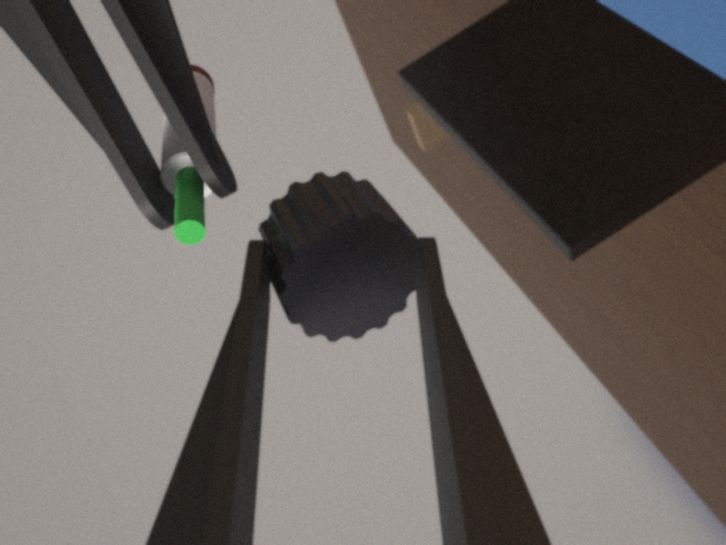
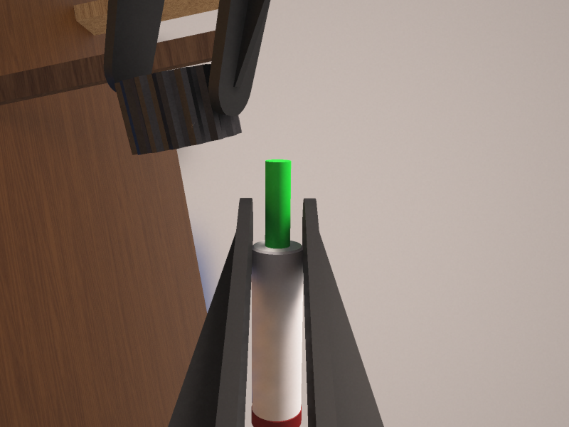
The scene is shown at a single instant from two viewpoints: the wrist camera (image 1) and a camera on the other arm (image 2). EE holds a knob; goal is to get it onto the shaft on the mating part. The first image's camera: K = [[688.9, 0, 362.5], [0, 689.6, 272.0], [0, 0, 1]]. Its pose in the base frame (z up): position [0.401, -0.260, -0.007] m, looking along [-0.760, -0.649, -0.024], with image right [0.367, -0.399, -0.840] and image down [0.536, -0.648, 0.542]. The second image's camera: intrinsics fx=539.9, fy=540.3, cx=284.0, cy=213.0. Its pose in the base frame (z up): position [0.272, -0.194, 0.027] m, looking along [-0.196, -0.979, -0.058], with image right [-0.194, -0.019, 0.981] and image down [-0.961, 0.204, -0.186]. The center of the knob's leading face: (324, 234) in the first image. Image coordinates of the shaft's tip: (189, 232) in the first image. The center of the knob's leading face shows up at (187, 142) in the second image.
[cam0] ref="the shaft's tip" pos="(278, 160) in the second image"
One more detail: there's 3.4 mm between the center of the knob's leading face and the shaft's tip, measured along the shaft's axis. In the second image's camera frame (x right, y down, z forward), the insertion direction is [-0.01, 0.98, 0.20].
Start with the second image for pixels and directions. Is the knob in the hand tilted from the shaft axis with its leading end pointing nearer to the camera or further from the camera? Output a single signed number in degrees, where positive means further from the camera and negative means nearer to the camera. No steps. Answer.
0.0
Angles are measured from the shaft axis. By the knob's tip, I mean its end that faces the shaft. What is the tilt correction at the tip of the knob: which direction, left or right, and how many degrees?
Left, 11.4°
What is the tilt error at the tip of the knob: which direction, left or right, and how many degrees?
Right, 11.4°
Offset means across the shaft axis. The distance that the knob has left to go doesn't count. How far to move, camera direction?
18.4 mm toward the camera.
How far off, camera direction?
18.4 mm too far from the camera.
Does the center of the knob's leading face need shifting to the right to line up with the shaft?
yes
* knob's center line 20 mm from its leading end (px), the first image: (352, 278)
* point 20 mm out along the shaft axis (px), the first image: (189, 287)
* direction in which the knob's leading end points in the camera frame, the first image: [-0.35, -0.53, 0.78]
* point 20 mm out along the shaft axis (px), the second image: (278, 86)
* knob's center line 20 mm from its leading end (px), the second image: (172, 76)
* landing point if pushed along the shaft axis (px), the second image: (188, 154)
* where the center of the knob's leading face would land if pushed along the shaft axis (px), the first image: (322, 226)
